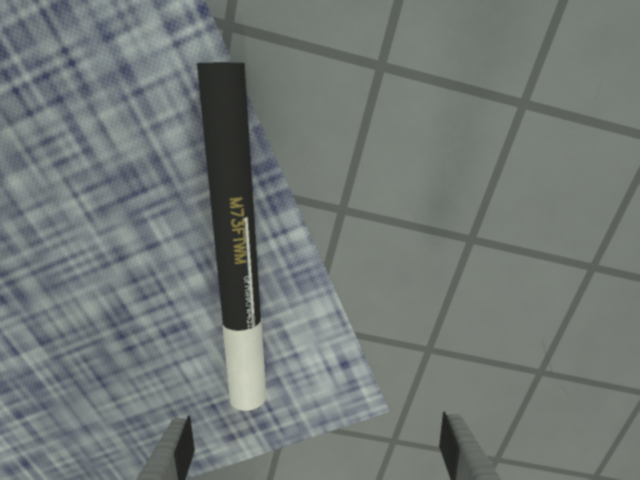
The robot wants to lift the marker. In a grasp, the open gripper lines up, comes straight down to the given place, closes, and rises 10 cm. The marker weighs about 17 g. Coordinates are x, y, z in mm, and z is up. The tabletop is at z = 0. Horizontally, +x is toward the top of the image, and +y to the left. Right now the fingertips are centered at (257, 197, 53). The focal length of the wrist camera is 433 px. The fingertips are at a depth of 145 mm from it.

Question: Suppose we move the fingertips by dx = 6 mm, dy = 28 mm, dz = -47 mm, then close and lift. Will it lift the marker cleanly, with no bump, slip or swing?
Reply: Yes

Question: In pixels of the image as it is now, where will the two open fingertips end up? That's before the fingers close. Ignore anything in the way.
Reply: (154, 338) and (347, 335)

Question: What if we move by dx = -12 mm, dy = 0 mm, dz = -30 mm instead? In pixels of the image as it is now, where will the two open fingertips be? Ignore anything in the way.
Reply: (215, 400) and (417, 397)

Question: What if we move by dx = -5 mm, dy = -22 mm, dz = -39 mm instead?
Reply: (270, 371) and (466, 368)
